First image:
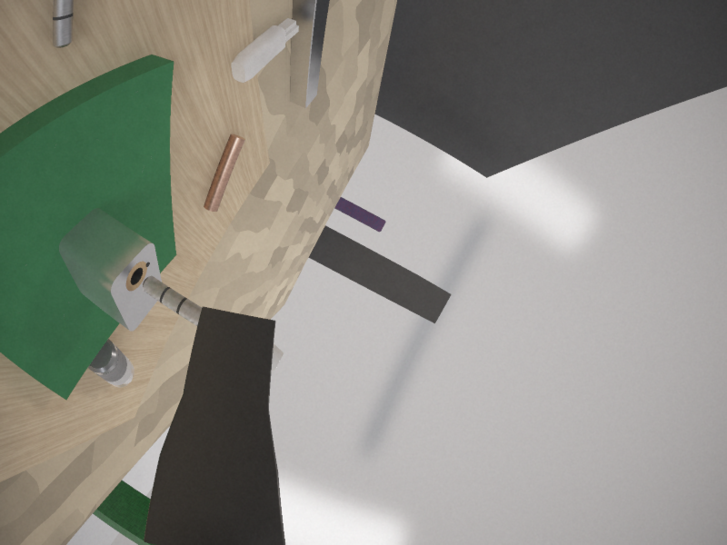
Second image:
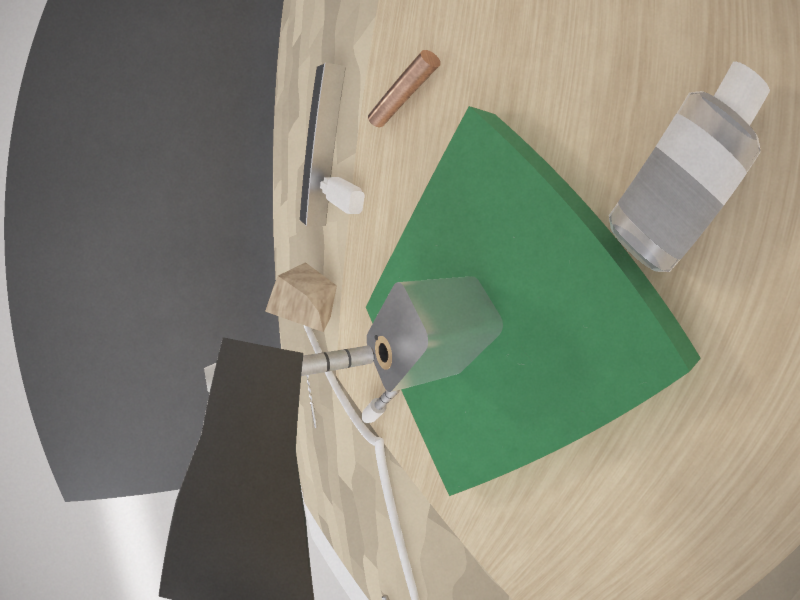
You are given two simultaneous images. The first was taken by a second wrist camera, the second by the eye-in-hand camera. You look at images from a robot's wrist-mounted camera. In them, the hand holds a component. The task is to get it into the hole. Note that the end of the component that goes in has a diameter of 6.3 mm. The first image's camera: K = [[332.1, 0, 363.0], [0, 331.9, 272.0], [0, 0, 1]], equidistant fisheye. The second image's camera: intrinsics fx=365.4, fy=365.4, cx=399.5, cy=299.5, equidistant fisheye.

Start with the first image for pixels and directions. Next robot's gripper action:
It's lined up and straight, so slide it straight in.
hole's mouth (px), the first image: (136, 276)
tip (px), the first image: (146, 282)
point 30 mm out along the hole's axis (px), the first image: (201, 318)
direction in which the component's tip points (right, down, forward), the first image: [-0.88, -0.47, -0.09]
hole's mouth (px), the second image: (383, 352)
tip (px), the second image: (371, 354)
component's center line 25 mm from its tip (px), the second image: (301, 365)
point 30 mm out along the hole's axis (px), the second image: (300, 367)
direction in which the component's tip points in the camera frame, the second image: [0.84, -0.09, 0.53]
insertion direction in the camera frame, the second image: [0.85, -0.10, 0.52]
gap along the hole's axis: 4.6 mm
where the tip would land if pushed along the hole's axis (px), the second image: (383, 351)
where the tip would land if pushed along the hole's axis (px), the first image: (137, 276)

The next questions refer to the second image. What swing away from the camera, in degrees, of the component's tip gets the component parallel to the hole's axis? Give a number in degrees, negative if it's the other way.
-1
